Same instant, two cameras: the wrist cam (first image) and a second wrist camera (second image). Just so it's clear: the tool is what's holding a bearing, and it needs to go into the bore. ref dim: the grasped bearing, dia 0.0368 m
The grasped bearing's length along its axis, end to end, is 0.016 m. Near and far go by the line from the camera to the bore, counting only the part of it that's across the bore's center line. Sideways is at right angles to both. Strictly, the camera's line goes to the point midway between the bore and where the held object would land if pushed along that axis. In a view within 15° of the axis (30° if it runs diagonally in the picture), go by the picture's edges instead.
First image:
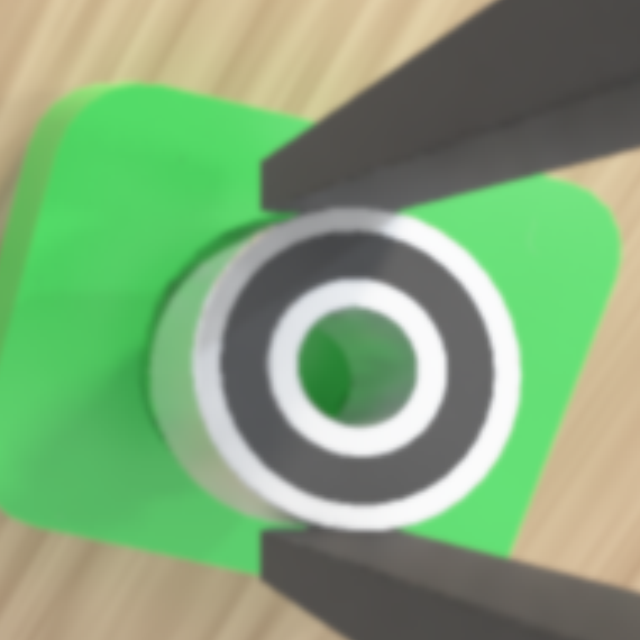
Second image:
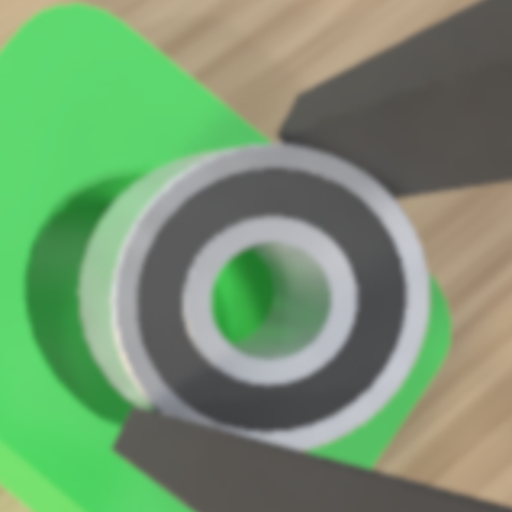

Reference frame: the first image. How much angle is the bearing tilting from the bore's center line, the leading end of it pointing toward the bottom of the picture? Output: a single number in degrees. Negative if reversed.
15.8
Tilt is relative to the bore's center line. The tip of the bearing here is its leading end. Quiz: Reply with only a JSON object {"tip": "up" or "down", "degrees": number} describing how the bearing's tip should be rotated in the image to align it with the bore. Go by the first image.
{"tip": "up", "degrees": 15.8}
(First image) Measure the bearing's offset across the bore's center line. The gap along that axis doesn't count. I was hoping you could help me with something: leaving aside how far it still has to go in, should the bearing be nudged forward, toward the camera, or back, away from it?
back
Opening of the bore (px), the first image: (284, 358)
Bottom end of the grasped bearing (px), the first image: (296, 378)
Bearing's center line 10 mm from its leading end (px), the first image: (332, 371)
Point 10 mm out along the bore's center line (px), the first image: (316, 375)
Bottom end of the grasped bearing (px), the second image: (220, 292)
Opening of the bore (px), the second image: (159, 298)
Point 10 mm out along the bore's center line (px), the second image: (192, 283)
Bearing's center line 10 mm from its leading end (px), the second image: (250, 297)
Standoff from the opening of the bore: 12 mm
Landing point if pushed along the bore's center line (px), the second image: (179, 310)
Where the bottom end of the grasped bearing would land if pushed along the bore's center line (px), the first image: (260, 357)
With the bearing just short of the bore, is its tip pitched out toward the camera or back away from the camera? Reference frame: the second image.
Back away from the camera
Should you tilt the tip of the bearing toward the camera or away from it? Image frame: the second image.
toward
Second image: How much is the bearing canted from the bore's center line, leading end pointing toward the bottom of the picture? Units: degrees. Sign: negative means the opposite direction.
-11.2
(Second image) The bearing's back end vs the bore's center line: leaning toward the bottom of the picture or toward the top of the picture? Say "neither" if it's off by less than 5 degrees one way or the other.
Down
